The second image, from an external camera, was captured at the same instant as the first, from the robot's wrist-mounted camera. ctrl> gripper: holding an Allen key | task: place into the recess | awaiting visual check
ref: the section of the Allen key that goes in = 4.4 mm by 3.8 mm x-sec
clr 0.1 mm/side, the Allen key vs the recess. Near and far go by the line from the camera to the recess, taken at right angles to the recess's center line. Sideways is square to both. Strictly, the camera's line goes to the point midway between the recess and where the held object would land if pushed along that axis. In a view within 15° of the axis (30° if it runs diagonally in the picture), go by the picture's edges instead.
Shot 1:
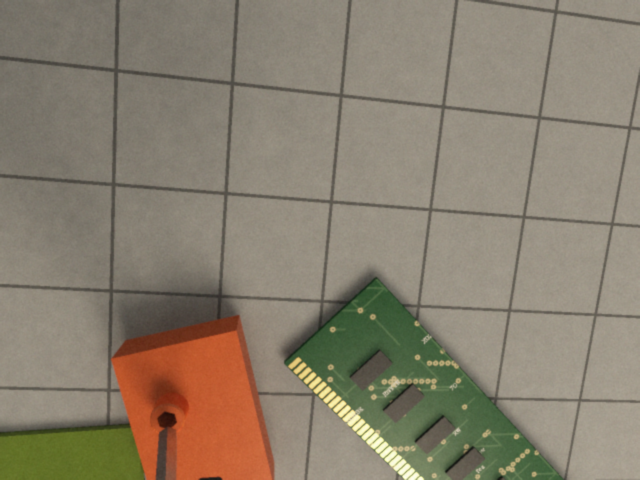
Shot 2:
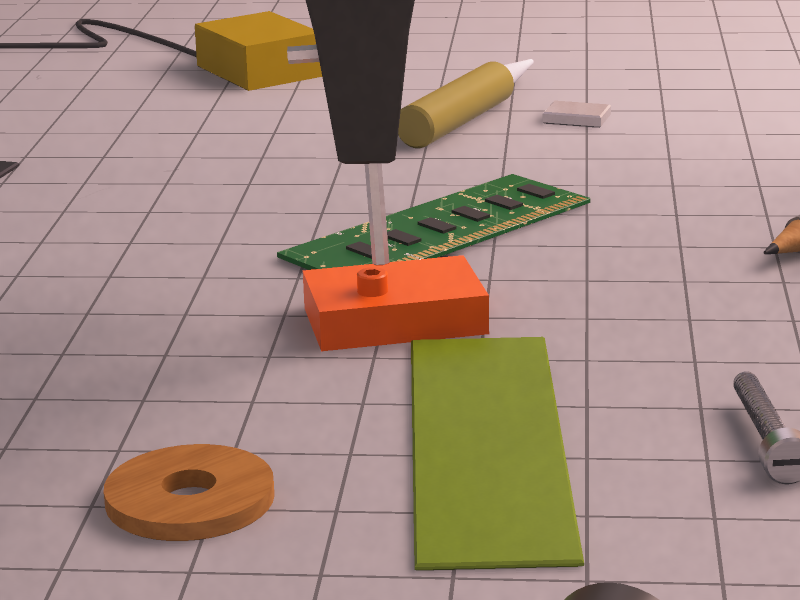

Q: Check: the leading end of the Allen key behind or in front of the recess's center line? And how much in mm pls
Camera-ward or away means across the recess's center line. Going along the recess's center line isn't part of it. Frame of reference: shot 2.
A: 0.4 mm behind
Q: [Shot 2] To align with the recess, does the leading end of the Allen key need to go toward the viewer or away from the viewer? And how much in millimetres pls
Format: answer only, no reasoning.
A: 0.4 mm toward
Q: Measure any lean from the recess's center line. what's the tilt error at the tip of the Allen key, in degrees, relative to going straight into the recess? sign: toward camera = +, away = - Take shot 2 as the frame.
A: +11°
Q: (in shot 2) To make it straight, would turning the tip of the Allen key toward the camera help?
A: No
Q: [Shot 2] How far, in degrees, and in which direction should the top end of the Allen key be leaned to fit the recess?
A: 3° to the right
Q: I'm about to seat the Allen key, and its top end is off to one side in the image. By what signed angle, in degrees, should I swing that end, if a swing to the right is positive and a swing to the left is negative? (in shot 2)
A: 3°
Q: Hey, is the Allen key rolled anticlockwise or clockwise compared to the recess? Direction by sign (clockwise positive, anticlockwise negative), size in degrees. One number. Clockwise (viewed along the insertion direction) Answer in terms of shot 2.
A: 12
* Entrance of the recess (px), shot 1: (167, 420)
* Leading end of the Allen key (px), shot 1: (167, 434)
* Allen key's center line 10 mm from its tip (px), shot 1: (166, 460)
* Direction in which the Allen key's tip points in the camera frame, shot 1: [-0.31, -0.10, 0.94]
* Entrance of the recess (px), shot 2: (372, 272)
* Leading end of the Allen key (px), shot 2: (381, 264)
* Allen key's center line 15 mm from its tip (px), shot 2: (376, 207)
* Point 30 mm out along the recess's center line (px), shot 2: (368, 162)
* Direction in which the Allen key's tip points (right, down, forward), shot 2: [0.07, 0.98, 0.20]
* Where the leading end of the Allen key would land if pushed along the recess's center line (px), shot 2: (381, 271)
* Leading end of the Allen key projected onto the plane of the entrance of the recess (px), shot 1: (169, 429)
